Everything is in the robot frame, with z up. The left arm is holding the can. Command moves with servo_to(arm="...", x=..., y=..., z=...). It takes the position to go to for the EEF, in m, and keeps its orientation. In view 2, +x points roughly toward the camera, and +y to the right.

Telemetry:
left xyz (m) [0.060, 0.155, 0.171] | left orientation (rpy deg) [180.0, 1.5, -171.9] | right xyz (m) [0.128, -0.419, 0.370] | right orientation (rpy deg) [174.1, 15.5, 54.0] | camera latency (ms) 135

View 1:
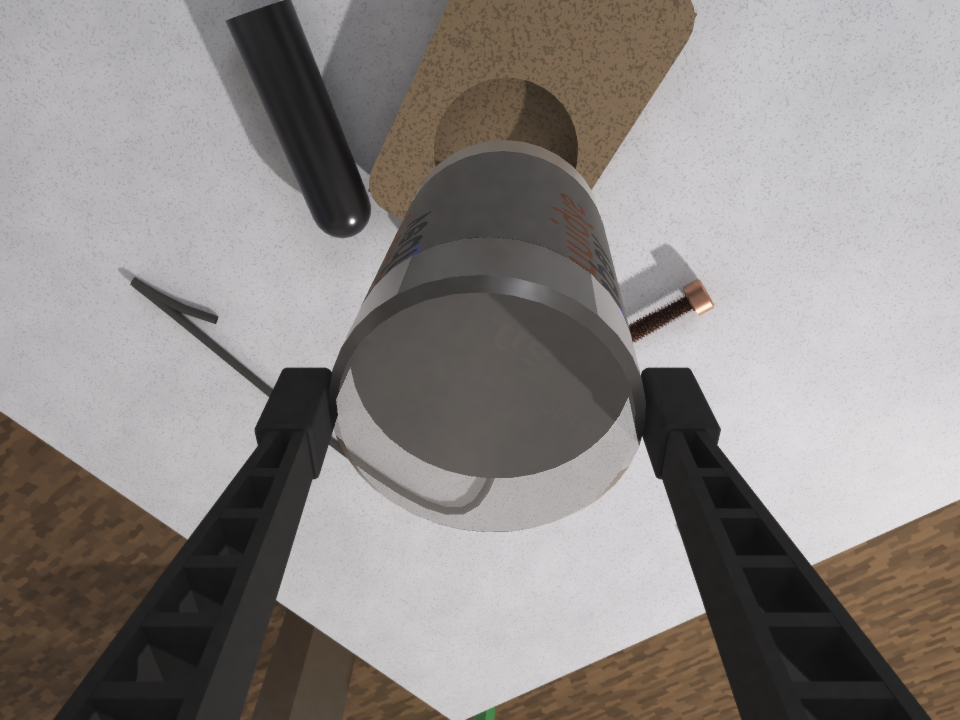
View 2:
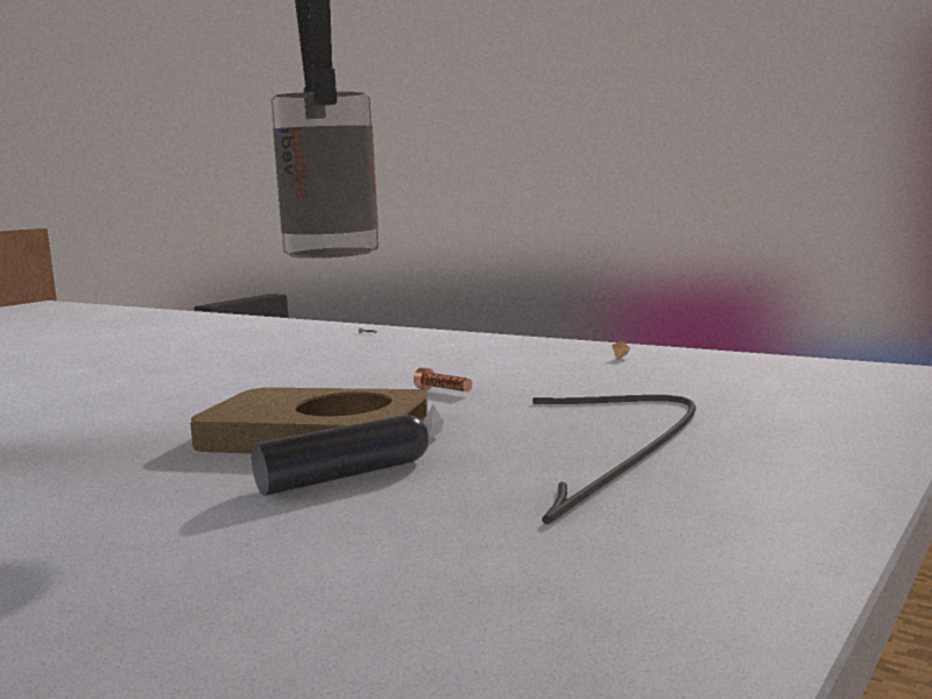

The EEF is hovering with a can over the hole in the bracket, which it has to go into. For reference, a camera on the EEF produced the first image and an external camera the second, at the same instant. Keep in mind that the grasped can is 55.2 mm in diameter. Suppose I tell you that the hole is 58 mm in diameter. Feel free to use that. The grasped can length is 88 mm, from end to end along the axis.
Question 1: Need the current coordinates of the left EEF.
[0.060, 0.155, 0.171]
